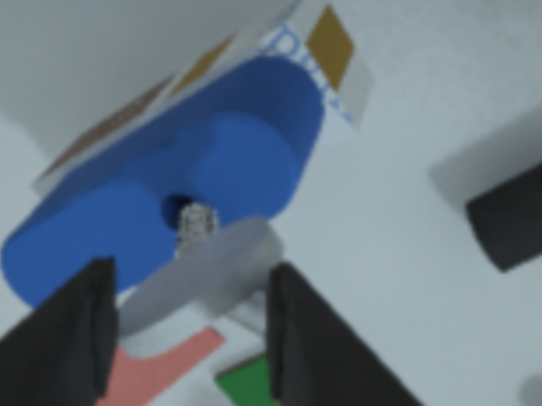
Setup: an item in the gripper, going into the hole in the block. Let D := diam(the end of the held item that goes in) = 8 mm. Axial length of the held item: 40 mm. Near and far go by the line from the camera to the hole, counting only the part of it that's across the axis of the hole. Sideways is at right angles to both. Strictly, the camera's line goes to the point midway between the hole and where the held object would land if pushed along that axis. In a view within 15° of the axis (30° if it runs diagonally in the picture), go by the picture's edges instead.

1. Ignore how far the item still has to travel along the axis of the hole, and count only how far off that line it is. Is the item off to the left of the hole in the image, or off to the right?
It's off to the right.

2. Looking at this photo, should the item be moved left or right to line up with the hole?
It should be moved left.

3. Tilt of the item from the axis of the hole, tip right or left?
left

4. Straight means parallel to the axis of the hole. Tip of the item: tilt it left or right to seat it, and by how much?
Right by 8.8°

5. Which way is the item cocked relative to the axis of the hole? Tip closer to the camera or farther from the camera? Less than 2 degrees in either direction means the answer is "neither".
farther

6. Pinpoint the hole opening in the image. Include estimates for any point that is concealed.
(181, 213)

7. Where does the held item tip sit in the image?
(199, 222)

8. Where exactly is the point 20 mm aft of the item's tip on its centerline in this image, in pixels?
(197, 263)

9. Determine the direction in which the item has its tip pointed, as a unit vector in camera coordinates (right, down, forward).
[-0.01, -0.43, 0.90]

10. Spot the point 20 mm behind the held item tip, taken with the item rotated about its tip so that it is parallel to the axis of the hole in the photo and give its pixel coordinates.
(166, 278)

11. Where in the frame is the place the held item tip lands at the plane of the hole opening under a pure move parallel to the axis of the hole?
(201, 219)

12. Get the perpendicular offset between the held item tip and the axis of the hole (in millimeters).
4.1
